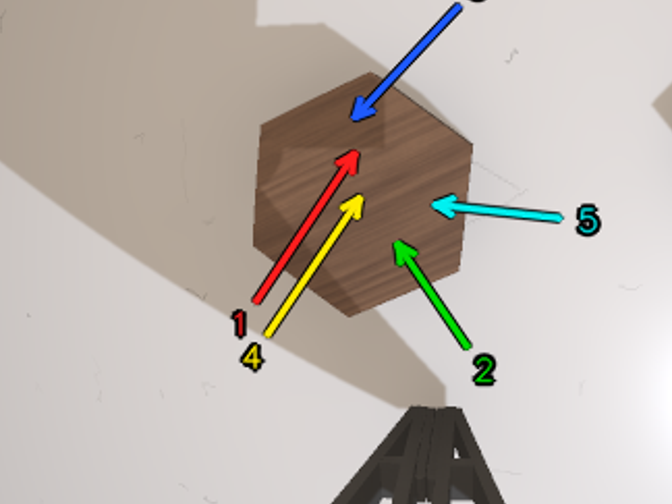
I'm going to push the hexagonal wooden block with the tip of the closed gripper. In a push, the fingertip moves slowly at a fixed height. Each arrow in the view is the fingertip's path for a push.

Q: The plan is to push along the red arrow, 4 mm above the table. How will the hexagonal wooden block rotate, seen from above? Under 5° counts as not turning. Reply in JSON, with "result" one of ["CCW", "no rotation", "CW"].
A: {"result": "CW"}
